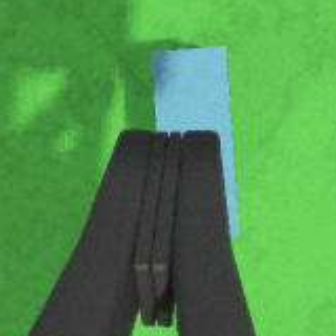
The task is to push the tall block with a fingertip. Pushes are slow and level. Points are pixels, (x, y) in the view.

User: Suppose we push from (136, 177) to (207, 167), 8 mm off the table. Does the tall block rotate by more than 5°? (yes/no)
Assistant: yes

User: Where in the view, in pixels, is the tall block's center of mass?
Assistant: (202, 130)

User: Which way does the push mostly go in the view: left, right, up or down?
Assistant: right
